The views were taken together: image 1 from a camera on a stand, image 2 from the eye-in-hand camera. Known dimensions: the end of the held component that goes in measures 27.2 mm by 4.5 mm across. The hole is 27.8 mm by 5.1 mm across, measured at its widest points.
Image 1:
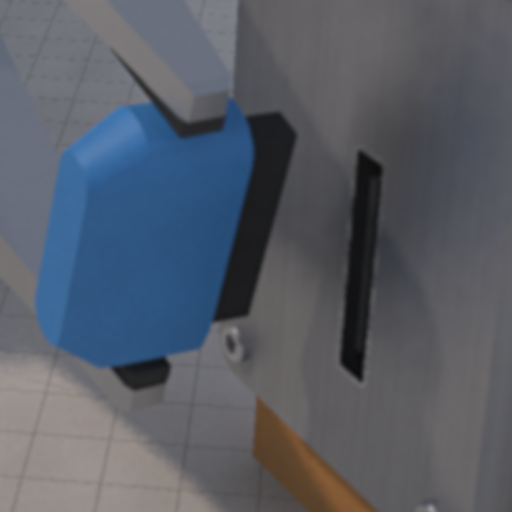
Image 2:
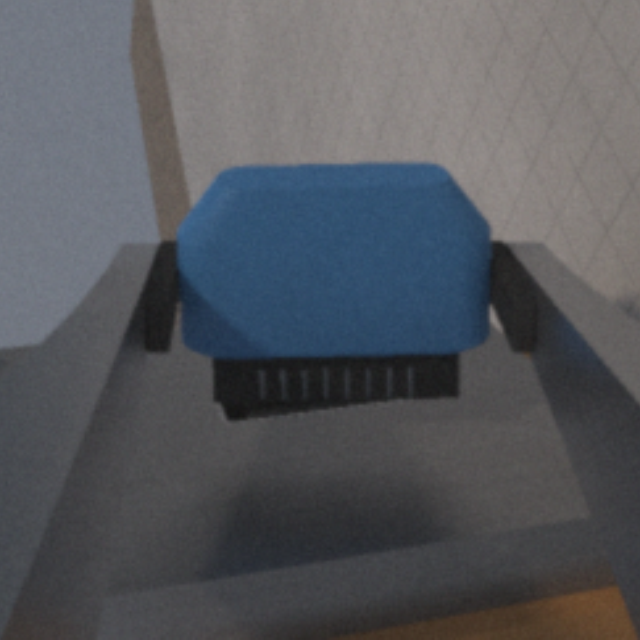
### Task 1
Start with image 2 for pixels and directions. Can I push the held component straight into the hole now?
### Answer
No. Tilt the held component's tail end 3° away from the viewer, pivoting on its leading end. Turn it 14° anticlockwise, as seen from its tail end. Move the held component 10.8 mm away from the viewer. Then guide it straight in.
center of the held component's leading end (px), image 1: (265, 216)
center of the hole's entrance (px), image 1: (360, 268)
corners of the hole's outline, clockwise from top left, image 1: (357, 147), (384, 165), (363, 385), (338, 364)
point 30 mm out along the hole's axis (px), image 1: (123, 325)
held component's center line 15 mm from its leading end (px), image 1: (147, 235)
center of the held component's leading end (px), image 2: (335, 391)
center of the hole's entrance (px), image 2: (334, 397)
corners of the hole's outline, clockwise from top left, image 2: (219, 401), (431, 374), (447, 393), (227, 422)
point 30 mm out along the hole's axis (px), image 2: (336, 161)
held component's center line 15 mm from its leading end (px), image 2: (333, 266)
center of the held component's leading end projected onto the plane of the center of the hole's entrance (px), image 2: (334, 445)
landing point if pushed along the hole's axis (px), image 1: (313, 205)
